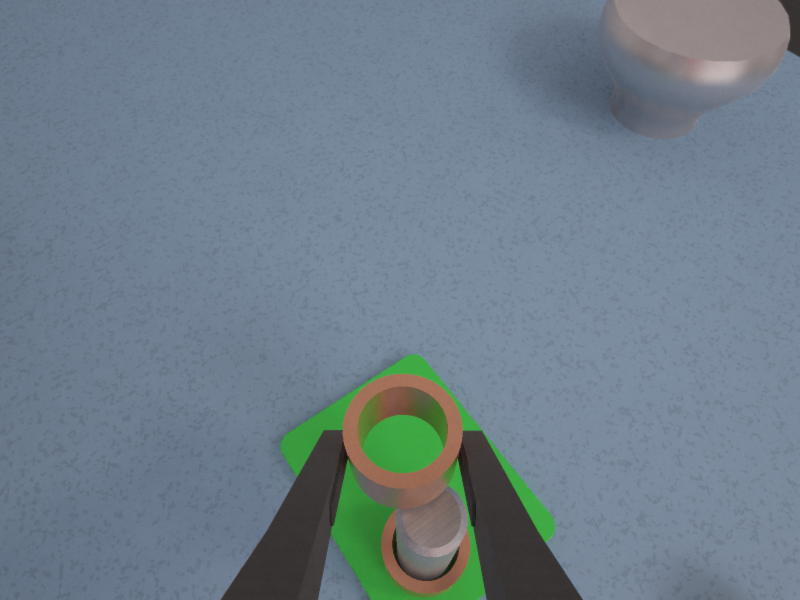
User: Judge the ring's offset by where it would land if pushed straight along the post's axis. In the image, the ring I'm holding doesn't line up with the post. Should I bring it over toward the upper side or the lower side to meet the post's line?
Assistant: lower
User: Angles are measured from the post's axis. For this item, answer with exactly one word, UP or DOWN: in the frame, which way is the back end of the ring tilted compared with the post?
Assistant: UP
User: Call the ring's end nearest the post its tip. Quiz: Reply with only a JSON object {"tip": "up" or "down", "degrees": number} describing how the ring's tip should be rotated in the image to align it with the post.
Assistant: {"tip": "up", "degrees": 2}
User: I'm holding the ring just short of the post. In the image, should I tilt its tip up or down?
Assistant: Up
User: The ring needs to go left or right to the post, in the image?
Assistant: Right
